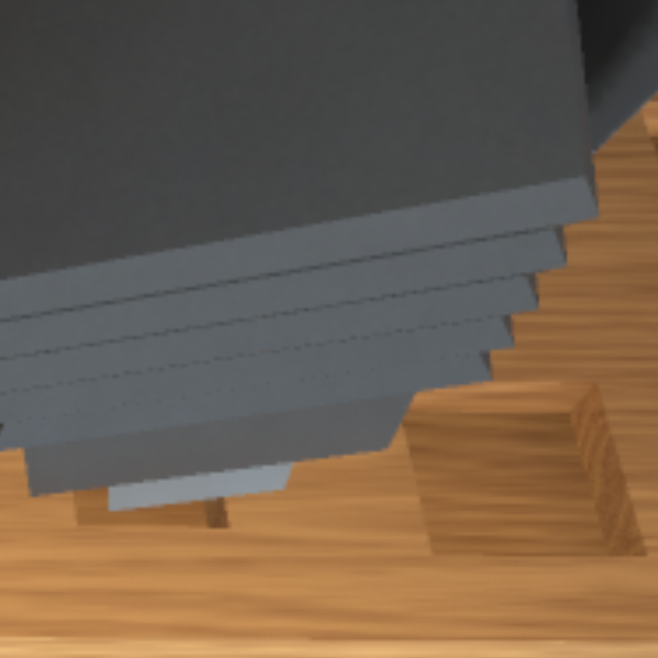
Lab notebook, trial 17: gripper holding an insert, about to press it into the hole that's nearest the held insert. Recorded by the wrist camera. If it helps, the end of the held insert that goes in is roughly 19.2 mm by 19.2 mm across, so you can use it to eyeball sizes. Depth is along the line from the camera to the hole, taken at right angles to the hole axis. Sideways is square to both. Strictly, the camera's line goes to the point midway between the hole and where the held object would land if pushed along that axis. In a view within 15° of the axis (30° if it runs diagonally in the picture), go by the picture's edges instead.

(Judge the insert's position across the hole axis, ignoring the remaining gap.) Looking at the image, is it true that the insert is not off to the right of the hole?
No

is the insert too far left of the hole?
no

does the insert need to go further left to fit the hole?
yes

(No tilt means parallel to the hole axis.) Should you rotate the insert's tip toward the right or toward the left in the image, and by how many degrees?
Toward the left, 7.5°

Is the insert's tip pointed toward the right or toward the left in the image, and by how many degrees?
Toward the right, 7.5°

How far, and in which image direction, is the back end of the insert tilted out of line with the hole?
7.5° to the left

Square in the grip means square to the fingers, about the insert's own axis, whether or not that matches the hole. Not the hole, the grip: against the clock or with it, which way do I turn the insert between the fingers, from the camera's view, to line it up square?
with

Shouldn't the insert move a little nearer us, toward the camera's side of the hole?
No

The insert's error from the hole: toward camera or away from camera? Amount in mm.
Toward camera, 4.9 mm.

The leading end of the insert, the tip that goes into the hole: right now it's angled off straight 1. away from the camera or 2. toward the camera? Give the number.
1

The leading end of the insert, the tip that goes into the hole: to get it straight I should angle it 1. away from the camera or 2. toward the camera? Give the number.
2
